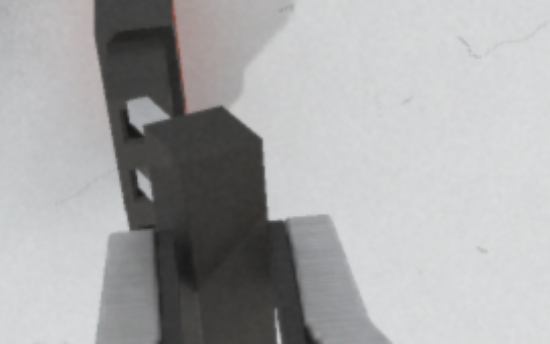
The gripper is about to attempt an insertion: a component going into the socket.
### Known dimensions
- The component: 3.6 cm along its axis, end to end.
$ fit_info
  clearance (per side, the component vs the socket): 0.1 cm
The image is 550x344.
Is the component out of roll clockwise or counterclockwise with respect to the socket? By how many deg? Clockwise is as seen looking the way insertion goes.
clockwise, 2°
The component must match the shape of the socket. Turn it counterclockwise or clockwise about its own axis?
counterclockwise
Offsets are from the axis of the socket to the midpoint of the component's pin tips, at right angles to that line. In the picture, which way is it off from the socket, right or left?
left
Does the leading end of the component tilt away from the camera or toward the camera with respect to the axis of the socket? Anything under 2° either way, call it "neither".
away
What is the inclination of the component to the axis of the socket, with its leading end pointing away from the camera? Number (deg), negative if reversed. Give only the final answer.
8
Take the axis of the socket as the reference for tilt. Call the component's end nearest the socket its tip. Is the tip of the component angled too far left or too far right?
Too far left
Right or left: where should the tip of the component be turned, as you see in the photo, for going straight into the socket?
right
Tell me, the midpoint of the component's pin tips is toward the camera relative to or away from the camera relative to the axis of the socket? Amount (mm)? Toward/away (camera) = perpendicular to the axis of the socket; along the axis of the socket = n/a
toward, 6.2 mm
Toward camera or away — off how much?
6.2 mm toward the camera.
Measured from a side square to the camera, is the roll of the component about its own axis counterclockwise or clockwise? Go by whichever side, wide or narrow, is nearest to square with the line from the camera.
clockwise
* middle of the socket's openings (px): (151, 184)
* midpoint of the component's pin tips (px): (147, 174)
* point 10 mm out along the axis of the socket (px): (152, 215)
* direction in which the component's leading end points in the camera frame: [-0.43, -0.50, 0.75]
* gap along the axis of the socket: 6.8 mm
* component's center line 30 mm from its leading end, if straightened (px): (152, 277)
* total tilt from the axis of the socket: 21°
